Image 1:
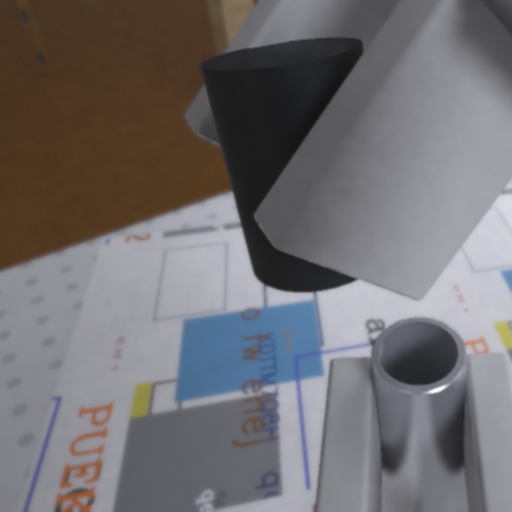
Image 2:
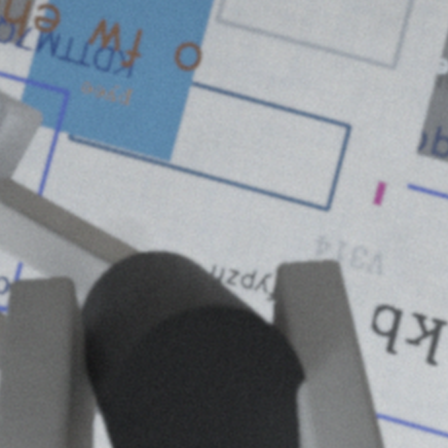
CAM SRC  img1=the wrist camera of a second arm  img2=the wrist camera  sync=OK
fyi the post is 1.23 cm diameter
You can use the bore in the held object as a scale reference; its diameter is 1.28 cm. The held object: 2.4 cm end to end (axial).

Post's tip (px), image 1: (418, 351)
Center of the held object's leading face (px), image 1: (322, 255)
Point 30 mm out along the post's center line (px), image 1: (410, 146)
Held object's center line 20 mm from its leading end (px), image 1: (290, 89)
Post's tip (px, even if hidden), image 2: (82, 366)
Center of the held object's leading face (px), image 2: (153, 326)
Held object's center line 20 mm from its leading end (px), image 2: (199, 393)
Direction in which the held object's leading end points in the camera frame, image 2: [-0.20, 0.06, 0.98]
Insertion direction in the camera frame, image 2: [0.00, 0.09, 1.00]
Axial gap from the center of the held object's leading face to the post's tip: 13 mm
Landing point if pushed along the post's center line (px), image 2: (155, 300)
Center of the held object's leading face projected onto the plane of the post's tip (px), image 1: (334, 329)
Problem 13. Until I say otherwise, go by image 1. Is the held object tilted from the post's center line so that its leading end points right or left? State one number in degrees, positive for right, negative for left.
2
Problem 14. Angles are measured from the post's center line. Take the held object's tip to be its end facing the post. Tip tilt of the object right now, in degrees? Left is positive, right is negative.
-2°
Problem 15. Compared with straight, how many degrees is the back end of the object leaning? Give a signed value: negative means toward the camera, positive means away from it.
+12°
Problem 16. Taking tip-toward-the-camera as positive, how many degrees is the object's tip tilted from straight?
12 degrees
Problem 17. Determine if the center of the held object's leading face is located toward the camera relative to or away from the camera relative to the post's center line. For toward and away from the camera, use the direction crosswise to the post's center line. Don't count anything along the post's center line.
Away
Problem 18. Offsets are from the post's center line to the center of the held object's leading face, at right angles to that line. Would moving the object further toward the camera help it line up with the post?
Yes
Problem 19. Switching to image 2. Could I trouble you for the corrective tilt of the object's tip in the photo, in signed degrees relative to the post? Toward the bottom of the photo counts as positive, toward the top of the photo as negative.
+2°
